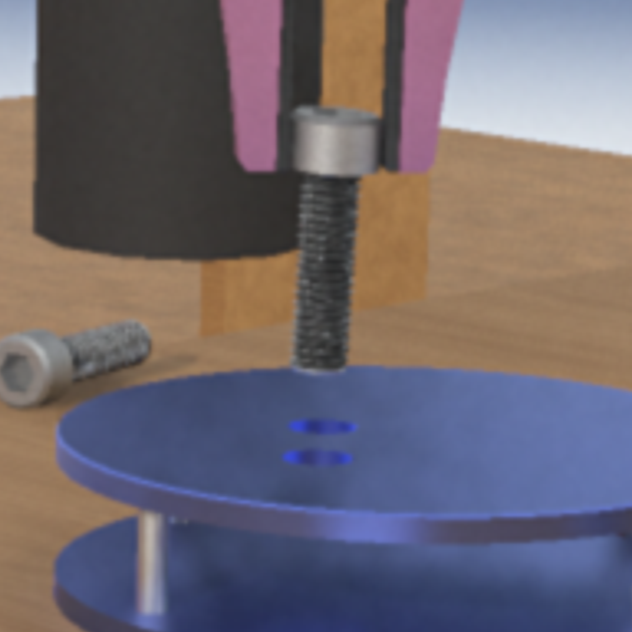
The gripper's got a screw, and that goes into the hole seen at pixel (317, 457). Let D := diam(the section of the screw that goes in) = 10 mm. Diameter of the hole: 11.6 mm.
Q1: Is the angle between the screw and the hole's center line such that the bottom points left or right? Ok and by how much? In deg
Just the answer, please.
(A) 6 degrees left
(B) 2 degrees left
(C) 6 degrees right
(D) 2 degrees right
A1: B
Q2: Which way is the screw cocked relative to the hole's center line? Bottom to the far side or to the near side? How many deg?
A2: Far side, 1 degree
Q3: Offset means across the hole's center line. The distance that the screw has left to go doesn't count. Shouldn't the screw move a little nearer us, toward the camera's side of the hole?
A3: Yes
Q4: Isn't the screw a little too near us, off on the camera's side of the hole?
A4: No
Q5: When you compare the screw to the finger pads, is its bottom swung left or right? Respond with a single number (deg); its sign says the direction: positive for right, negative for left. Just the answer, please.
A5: -2
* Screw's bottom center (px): [318, 368]
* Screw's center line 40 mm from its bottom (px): [335, 129]
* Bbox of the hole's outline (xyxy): [282, 449, 353, 465]
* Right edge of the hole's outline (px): [353, 458]
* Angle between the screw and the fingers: 2 degrees
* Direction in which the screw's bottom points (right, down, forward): [-0.08, 0.97, 0.22]
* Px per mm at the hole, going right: 6.2
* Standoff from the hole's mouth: 11.9 mm
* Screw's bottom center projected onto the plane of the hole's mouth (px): [316, 439]
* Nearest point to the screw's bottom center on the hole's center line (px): [319, 385]
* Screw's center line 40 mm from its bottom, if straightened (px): [325, 127]
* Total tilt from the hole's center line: 3 degrees
